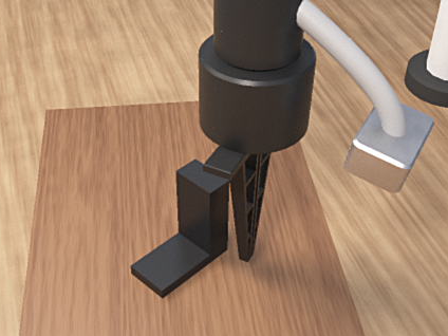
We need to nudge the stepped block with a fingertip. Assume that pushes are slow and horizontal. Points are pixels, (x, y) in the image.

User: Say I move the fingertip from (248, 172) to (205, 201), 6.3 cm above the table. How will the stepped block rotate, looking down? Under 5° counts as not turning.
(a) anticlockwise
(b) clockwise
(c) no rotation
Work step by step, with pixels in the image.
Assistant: In the image, it goes mostly left.
The center of mass is at (195, 224). Projected to the push's height, it's at (194, 191).
The push's line passes below the center of mass.
Pushing left, below the center of mass, turns it clockwise.
Answer: b
